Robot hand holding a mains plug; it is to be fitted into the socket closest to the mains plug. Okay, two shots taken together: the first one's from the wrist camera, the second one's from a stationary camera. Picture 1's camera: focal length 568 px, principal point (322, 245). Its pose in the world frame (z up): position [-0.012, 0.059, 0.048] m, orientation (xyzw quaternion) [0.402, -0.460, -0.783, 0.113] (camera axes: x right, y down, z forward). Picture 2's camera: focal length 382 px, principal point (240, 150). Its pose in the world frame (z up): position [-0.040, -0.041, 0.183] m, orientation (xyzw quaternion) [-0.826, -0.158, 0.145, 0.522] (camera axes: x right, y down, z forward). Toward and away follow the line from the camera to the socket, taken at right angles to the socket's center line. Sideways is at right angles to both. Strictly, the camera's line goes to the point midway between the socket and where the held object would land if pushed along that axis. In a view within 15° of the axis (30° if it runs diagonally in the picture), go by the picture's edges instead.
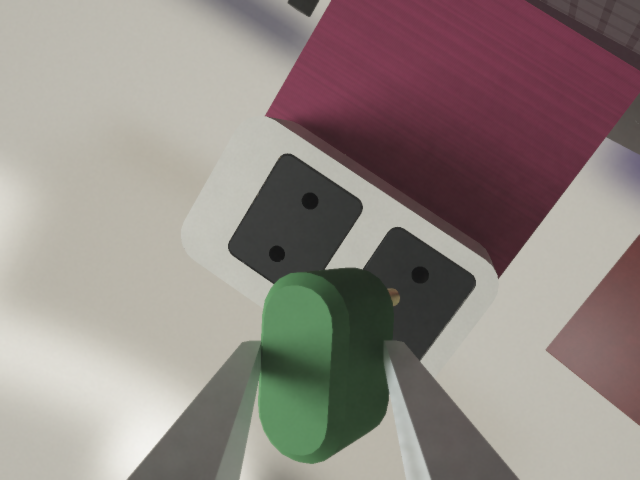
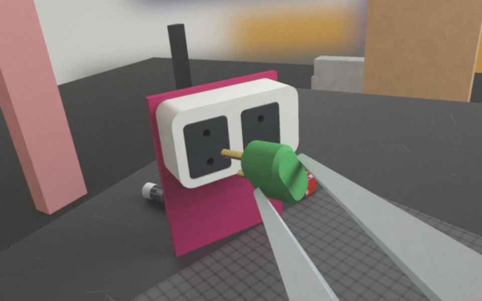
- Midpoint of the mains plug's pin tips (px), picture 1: (389, 336)
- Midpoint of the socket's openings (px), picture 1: (401, 301)
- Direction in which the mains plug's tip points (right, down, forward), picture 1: [0.53, -0.02, 0.85]
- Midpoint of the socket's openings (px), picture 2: (208, 147)
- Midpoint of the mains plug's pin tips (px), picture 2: (231, 163)
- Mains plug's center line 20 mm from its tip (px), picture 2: (261, 169)
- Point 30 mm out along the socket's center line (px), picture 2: (232, 165)
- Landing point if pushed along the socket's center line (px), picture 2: (208, 146)
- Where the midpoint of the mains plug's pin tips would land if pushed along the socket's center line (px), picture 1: (399, 304)
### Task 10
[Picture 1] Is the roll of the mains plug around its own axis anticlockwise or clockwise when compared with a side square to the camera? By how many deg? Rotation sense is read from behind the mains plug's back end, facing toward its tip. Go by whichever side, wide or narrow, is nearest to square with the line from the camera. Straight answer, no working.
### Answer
26.6 degrees clockwise
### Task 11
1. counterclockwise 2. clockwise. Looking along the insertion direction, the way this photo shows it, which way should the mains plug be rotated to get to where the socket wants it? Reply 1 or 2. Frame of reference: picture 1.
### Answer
2
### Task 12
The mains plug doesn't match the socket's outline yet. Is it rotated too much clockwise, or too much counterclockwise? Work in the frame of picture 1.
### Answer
It's rotated too much counterclockwise.
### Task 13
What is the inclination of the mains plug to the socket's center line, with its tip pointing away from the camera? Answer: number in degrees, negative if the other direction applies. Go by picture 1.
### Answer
+2.0
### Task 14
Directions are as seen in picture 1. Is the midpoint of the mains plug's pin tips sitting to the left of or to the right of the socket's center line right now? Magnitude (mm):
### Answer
0 mm
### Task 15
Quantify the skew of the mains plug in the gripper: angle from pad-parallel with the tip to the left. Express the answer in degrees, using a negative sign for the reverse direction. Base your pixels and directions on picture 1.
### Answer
-32.2
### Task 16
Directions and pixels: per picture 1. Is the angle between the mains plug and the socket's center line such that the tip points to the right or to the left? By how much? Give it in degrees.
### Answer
21.4 degrees right
